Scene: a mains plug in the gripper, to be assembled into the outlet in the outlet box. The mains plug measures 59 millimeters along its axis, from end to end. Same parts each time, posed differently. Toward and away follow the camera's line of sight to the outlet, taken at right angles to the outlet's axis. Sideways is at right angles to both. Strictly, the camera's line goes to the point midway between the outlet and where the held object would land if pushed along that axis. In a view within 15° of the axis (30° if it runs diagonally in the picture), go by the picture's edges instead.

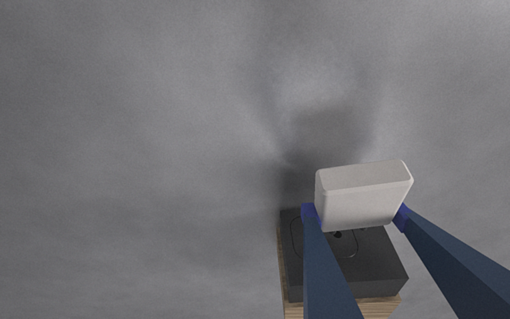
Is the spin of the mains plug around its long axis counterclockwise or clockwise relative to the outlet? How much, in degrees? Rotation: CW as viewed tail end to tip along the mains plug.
0°
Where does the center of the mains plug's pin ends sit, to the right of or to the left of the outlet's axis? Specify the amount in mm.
Right, 13.6 mm
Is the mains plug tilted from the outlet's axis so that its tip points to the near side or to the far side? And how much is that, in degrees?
Far side, 10°
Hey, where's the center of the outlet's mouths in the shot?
(322, 235)
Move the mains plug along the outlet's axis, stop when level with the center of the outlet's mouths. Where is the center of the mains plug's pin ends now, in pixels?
(346, 234)

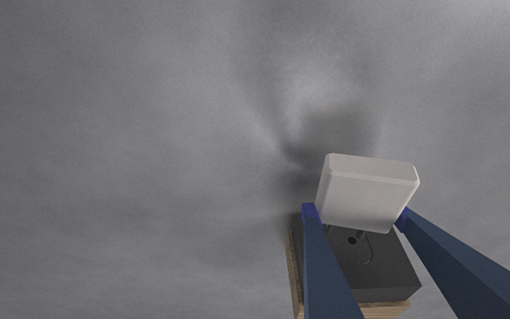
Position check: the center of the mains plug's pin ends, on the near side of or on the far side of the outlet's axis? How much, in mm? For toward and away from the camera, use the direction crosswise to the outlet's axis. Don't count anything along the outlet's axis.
Near side, 1.8 mm
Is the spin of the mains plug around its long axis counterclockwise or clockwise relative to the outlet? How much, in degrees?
Clockwise, 14°
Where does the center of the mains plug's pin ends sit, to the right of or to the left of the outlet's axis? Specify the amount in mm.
Right, 1.2 mm
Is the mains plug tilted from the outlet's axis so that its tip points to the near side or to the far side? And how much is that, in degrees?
0°
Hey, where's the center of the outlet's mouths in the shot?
(337, 241)
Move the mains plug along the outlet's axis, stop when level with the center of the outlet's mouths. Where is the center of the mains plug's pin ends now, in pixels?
(338, 244)
